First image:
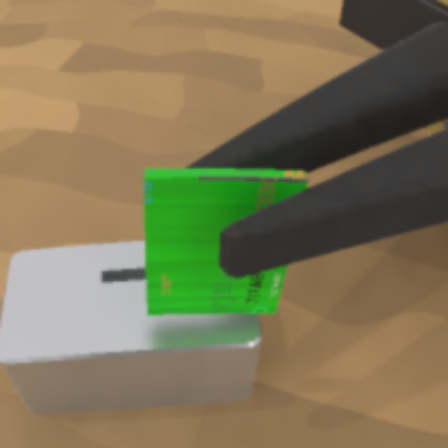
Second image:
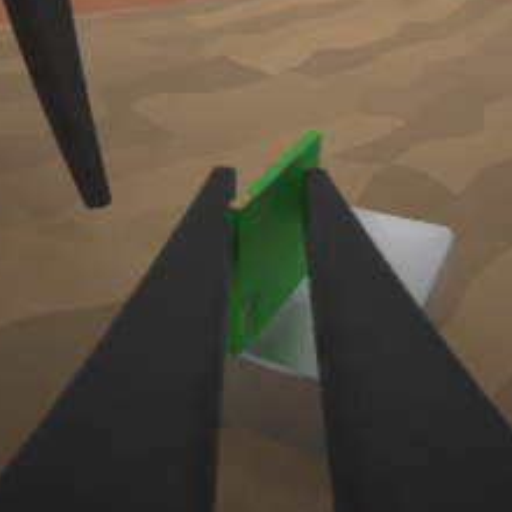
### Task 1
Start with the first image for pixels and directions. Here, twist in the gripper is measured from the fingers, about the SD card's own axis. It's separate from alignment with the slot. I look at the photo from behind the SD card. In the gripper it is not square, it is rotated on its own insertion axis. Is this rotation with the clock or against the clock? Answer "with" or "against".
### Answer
with
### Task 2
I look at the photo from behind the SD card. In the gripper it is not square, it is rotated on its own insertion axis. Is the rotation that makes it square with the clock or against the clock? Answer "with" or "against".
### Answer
against
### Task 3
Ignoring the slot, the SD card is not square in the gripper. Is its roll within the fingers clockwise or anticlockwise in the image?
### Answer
Clockwise
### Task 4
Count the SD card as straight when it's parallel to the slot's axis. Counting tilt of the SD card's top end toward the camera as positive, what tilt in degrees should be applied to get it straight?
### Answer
2°
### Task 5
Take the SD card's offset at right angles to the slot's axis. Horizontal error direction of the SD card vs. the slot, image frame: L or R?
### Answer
R
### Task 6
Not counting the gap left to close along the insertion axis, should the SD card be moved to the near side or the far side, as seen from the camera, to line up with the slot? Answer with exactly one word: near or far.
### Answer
far
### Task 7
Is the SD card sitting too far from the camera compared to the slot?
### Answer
No
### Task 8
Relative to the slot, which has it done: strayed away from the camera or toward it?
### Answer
toward
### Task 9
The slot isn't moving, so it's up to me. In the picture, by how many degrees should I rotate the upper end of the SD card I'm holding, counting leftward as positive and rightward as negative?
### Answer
3°
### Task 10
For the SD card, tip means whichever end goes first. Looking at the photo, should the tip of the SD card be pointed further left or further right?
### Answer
It should be pointed further right.
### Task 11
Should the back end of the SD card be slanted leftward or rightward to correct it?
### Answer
It should be slanted leftward.
